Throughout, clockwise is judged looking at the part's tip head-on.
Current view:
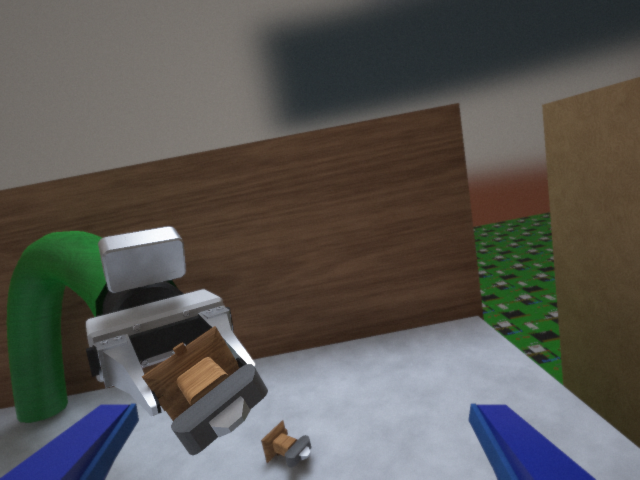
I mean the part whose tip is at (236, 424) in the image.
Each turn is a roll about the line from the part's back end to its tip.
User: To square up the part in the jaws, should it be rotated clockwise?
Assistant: yes
